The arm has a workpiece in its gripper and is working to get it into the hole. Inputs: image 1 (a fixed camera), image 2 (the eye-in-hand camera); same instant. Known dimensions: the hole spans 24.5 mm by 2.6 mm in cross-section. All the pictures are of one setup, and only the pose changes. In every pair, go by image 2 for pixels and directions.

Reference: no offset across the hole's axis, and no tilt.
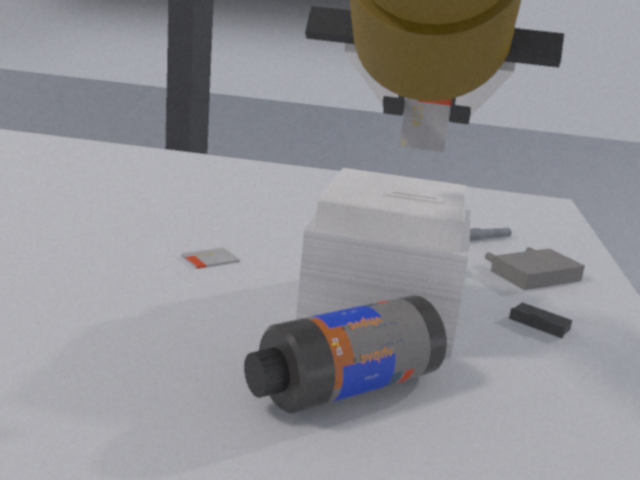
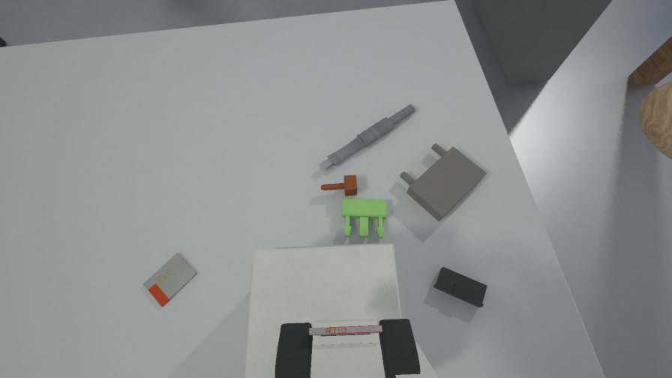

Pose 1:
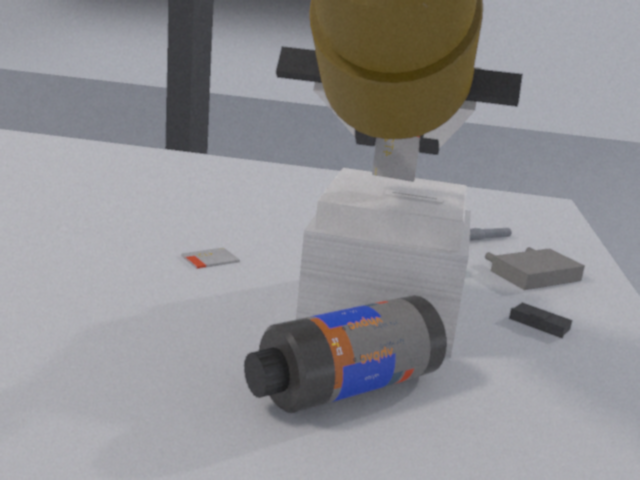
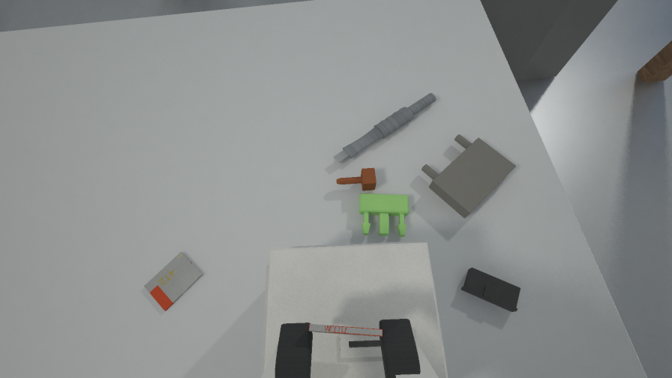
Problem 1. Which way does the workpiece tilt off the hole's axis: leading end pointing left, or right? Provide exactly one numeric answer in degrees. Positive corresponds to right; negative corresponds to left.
0
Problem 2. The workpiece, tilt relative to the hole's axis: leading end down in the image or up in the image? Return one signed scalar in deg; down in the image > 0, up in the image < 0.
0
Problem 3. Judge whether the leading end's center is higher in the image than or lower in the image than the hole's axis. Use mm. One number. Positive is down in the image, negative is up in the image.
-4.5
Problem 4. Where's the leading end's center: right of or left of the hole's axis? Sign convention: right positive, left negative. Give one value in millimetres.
-13.5

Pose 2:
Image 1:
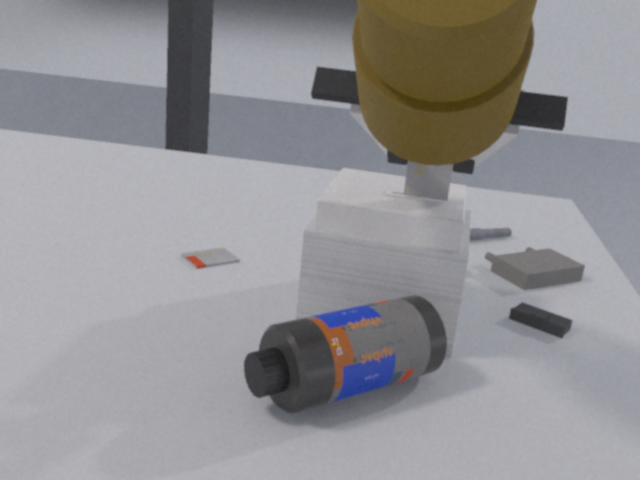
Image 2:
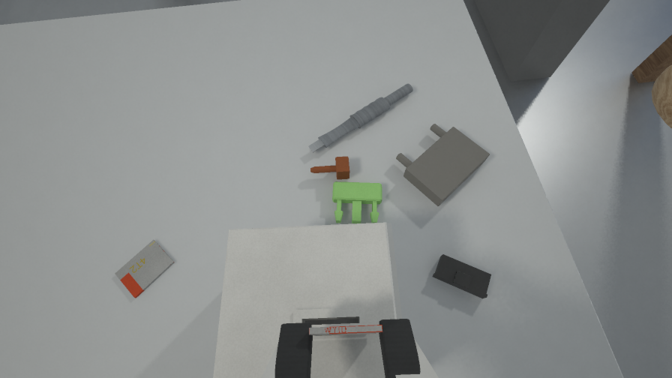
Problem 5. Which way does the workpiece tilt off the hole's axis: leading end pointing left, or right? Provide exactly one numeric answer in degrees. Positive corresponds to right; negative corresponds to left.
0
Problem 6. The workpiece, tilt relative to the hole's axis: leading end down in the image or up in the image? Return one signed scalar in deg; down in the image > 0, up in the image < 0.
0
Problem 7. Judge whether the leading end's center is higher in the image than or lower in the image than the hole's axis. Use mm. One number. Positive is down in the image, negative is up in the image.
4.4
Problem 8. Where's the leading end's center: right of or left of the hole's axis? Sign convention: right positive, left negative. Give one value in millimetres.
6.3
